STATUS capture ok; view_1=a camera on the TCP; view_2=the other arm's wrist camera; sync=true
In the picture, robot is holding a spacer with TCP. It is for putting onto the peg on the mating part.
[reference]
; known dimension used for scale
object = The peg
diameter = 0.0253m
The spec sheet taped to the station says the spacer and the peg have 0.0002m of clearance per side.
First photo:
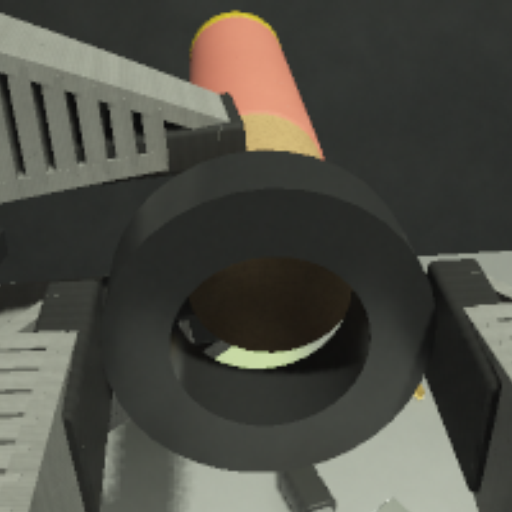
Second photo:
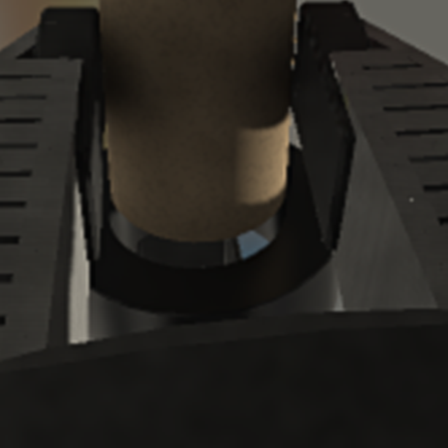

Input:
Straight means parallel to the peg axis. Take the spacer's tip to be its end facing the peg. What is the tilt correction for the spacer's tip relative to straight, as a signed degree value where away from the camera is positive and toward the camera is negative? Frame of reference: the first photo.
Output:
-2°
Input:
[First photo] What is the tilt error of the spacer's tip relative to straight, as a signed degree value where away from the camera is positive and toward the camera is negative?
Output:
+2°
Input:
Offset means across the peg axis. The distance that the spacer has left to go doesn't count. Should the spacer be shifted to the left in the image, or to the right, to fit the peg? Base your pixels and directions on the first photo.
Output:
It should be shifted to the right.
